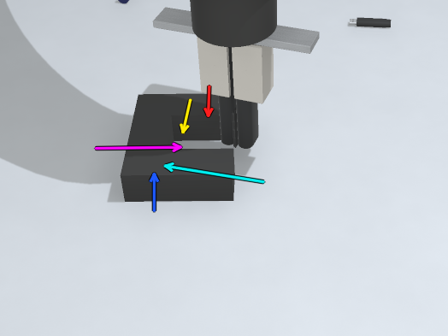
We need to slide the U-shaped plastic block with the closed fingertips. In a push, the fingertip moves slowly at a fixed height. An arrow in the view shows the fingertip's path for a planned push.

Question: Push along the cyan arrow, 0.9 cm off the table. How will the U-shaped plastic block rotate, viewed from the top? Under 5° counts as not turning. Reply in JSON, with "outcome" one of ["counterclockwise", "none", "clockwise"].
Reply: {"outcome": "clockwise"}
